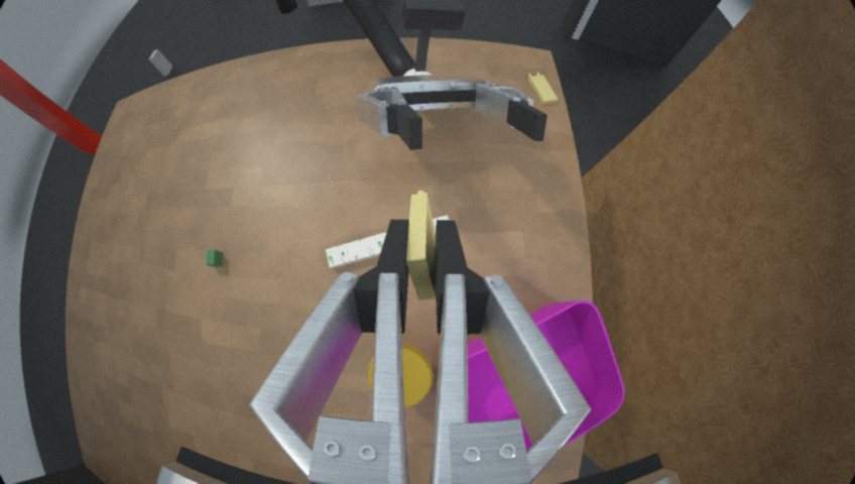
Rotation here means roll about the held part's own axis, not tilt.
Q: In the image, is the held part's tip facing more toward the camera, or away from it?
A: Away
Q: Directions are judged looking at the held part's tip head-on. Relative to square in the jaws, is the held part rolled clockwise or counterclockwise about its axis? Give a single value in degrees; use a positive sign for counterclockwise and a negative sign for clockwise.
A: -12.1
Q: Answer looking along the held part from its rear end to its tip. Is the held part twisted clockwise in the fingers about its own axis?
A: No
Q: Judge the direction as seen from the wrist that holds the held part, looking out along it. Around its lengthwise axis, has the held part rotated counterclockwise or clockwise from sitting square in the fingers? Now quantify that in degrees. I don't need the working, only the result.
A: Counterclockwise, 12.1 degrees
